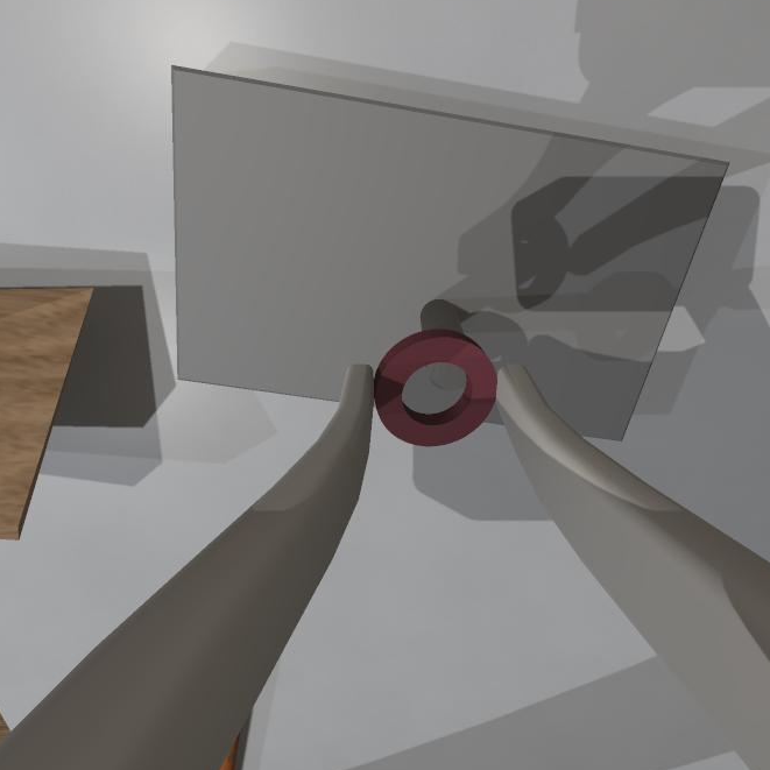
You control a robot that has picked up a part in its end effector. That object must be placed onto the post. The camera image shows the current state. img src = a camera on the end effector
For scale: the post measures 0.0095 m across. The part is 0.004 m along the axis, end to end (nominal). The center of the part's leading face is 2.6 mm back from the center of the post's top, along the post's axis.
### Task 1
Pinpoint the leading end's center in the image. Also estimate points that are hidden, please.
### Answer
[432, 384]
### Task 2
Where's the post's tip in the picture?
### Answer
[450, 369]
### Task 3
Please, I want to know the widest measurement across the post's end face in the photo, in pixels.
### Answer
48 px
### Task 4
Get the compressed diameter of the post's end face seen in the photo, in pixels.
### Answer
44 px
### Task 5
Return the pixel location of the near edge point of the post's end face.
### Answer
[446, 347]
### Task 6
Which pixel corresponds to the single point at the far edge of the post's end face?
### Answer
[454, 390]
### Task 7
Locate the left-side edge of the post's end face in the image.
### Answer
[426, 373]
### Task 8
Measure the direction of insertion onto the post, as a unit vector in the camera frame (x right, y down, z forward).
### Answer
[0.00, -0.39, 0.92]
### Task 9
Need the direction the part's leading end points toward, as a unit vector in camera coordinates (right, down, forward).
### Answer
[-0.15, -0.44, 0.89]
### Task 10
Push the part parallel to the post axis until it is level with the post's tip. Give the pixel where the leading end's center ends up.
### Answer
[431, 378]
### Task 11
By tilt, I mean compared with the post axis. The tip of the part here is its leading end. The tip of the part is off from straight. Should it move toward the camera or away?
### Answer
away
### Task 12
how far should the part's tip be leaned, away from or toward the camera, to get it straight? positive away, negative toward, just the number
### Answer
+5°
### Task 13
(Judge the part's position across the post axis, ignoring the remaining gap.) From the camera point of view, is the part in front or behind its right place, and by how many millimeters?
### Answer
Behind, 1.3 mm
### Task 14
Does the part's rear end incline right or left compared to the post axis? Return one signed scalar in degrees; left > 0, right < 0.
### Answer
-8
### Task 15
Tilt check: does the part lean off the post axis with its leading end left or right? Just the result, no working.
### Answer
Left
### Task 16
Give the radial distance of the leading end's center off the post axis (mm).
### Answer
4.2 mm
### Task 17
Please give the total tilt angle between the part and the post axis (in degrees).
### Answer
10°
